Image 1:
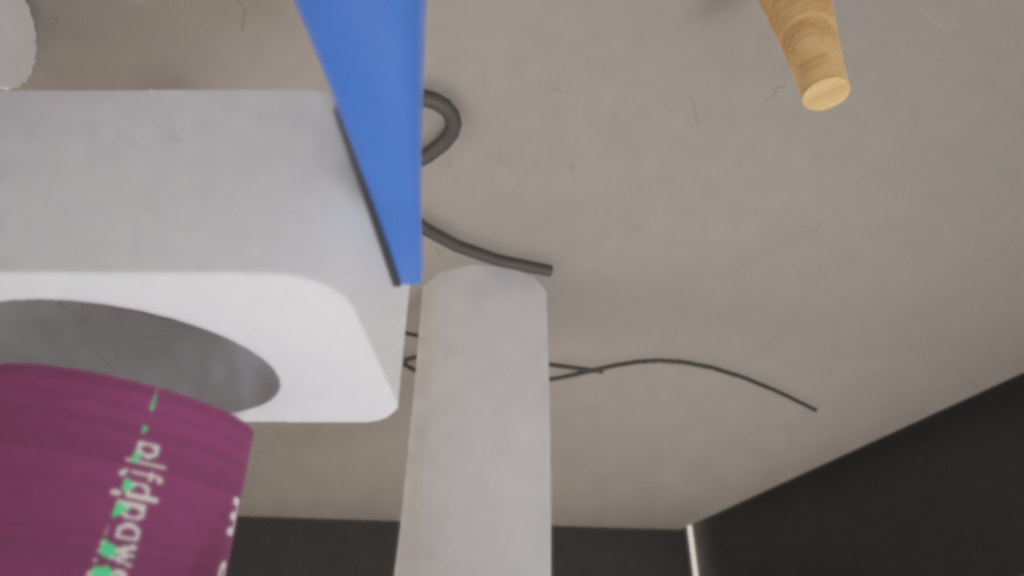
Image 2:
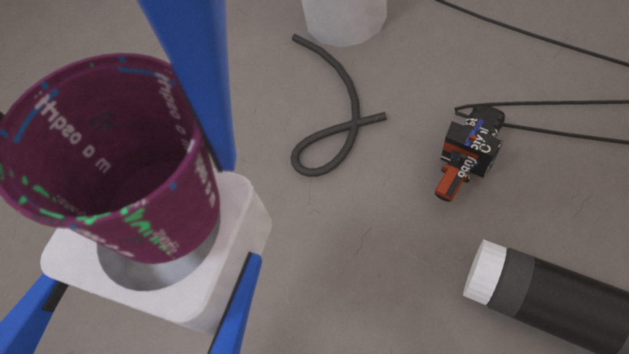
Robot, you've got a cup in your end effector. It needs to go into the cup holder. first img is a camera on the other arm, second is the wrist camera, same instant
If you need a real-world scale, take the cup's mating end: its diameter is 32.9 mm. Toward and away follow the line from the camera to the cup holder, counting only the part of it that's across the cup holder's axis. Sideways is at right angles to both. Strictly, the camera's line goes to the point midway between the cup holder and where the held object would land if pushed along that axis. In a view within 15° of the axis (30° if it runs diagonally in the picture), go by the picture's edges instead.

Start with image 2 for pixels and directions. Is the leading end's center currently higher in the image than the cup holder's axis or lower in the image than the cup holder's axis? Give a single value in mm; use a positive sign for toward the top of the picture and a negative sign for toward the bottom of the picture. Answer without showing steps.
4.7
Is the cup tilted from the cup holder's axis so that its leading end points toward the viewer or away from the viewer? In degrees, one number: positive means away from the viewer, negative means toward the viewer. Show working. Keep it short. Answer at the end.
Leading end at (163, 208)
30 mm back along its center line: (119, 154)
If it were straight, that would be at (104, 155)
The difference has a component of 8.9 px toward the viewer
At about 3.32 px/mm, that's 8.9 / 3.32 = 2.7 mm
Its back end leans asin(2.7 / 30) = 5° that way, so its leading end points away from the viewer
So: 5
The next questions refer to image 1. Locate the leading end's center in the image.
(127, 408)
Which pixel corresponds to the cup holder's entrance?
(129, 367)
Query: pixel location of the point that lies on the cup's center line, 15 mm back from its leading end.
(81, 525)
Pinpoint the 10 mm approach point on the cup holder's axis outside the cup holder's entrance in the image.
(106, 443)
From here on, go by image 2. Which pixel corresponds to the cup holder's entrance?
(158, 226)
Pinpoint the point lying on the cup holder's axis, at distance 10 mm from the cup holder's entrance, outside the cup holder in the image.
(141, 213)
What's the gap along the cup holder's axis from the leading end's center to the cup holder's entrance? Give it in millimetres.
4.0 mm
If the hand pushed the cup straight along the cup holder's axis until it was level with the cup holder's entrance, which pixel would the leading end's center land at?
(169, 214)
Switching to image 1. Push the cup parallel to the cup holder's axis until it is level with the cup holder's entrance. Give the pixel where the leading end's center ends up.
(135, 380)
